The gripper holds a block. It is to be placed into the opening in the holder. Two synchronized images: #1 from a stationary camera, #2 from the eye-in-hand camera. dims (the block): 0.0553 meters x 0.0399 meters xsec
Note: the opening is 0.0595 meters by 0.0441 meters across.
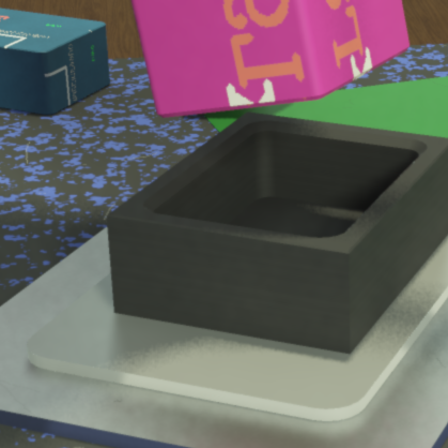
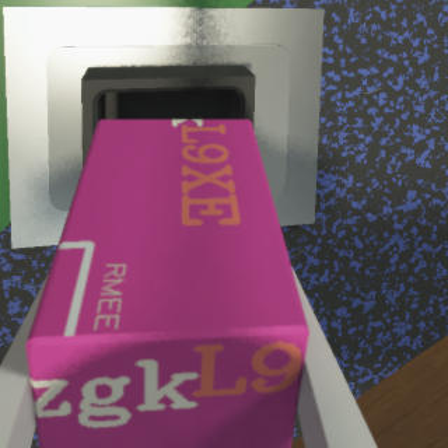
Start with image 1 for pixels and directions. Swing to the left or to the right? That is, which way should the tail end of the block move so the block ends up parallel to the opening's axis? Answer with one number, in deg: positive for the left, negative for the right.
-9.9

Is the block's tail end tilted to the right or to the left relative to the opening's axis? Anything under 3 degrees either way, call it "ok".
Left

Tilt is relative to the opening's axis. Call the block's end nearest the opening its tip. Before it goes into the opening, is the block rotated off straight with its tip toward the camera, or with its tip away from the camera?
It's rotated with its tip toward the camera.

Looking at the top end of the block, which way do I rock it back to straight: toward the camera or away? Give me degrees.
Toward the camera, 10.0°

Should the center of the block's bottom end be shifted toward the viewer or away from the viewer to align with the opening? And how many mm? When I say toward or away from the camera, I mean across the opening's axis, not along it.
0 mm
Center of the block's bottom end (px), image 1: [290, 82]
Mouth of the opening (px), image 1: [292, 173]
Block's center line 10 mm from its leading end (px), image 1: [281, 38]
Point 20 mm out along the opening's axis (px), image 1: [290, 91]
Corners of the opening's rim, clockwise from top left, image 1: [145, 207], [258, 121], [423, 143], [332, 236]
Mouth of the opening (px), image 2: [170, 143]
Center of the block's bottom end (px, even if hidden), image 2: [174, 164]
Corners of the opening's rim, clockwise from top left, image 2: [97, 94], [241, 90], [238, 188], [98, 198]
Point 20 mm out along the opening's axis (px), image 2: [174, 162]
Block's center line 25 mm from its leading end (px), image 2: [174, 213]
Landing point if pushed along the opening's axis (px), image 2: [170, 143]
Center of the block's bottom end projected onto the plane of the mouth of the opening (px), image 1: [292, 173]

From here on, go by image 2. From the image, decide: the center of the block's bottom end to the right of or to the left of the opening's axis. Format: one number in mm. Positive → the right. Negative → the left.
0
